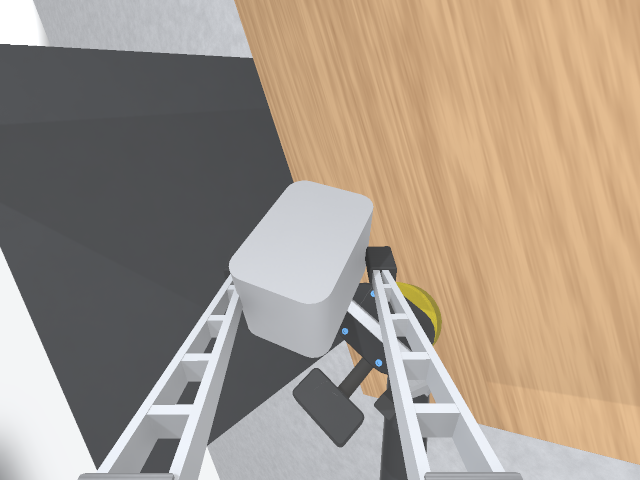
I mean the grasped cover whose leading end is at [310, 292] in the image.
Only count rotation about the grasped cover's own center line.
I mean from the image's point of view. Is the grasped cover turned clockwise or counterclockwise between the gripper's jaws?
clockwise
